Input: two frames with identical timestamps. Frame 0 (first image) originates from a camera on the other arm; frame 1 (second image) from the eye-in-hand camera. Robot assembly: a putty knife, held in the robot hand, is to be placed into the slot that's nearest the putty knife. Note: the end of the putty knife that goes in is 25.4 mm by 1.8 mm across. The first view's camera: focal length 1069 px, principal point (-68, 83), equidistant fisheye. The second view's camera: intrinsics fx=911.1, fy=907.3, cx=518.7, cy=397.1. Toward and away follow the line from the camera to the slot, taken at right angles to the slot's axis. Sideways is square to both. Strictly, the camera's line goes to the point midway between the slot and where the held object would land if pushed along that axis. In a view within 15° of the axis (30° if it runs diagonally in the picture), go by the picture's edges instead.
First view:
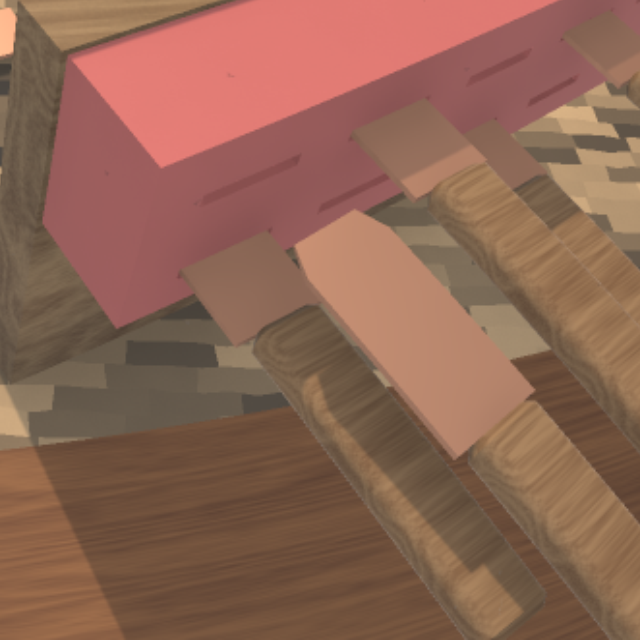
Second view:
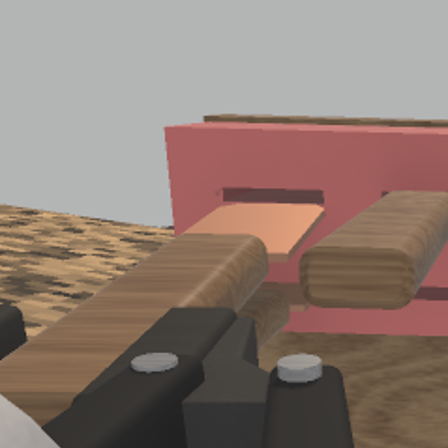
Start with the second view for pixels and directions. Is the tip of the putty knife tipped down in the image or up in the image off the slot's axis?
up
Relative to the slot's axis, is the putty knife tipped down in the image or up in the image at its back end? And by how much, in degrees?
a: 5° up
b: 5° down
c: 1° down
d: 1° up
b
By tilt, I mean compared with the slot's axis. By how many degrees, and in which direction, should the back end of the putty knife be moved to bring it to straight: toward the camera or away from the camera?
2°, away from the camera
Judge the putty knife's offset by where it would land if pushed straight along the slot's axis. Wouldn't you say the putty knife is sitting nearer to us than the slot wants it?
Yes
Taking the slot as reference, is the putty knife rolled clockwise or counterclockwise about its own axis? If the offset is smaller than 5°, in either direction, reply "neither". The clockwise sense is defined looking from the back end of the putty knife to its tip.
neither
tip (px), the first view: (324, 227)
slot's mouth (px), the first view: (252, 179)
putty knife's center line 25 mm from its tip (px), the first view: (401, 314)
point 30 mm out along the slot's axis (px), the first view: (338, 280)
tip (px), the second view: (278, 205)
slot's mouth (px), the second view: (273, 195)
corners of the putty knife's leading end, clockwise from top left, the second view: (241, 203), (315, 204), (316, 207), (241, 206)
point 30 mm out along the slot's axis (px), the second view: (238, 210)
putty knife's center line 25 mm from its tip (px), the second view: (256, 225)
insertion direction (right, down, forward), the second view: [0.03, -0.33, 0.95]
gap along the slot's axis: 17.8 mm
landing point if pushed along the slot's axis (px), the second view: (296, 197)
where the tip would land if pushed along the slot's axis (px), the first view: (274, 170)
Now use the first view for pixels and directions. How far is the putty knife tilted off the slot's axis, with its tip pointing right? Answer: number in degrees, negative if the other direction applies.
-1
